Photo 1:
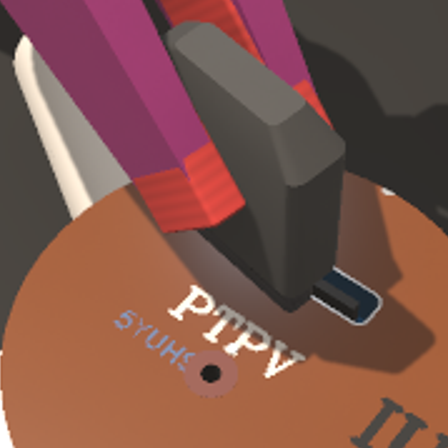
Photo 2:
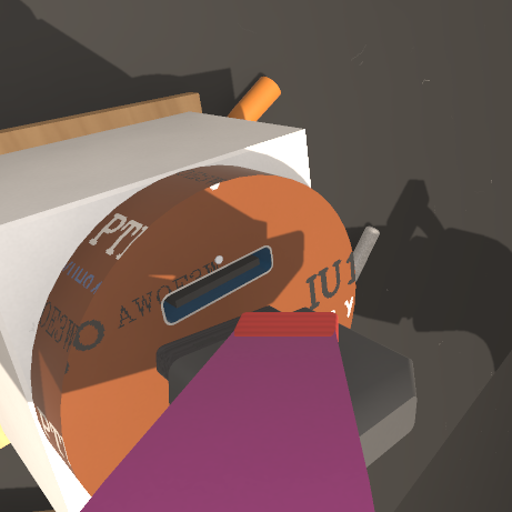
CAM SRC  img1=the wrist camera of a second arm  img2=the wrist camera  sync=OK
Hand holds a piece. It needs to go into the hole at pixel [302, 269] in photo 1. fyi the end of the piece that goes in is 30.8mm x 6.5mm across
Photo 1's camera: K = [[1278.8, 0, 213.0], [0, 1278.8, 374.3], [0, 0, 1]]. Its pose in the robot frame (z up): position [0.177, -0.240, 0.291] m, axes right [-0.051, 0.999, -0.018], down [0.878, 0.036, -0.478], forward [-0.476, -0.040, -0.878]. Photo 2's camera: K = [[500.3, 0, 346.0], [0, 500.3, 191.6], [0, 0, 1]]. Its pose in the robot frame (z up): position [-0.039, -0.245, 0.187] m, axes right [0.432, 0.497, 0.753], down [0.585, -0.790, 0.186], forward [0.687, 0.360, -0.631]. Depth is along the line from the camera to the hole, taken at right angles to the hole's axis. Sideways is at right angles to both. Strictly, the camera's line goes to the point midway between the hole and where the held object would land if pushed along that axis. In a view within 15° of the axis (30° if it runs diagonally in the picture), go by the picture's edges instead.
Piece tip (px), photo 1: (244, 253)
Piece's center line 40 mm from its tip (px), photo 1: (240, 103)
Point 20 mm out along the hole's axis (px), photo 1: (307, 206)
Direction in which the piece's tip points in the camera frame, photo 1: [0.04, 0.49, 0.87]
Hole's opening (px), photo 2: (222, 282)
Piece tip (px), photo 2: (219, 336)
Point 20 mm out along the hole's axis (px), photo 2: (276, 309)
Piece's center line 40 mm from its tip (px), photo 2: (347, 421)
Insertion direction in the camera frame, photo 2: [-0.75, -0.19, 0.63]
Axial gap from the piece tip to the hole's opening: 7.6 mm
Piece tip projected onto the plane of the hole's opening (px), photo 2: (200, 324)
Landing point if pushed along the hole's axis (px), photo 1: (244, 275)
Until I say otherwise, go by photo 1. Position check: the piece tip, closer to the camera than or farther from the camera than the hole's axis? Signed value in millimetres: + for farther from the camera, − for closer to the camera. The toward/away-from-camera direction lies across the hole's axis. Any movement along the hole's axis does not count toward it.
-1.9
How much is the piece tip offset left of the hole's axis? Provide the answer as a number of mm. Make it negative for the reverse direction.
+10.8
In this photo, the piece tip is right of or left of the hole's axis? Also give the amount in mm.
Left, 10.8 mm
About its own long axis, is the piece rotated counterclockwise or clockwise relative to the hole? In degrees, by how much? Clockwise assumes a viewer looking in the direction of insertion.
Clockwise, 11°
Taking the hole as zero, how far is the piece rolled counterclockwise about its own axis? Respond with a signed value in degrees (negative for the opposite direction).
-11
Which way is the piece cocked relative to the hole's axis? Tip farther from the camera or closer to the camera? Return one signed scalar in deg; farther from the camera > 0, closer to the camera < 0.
-1
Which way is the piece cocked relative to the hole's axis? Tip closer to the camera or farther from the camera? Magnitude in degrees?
Closer, 1°
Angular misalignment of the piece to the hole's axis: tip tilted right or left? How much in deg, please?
Right, 1°
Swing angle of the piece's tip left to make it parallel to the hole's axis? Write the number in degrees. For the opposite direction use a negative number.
+1
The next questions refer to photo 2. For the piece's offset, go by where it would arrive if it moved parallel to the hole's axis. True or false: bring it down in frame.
False
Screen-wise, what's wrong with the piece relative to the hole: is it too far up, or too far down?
It's too far down on the screen.
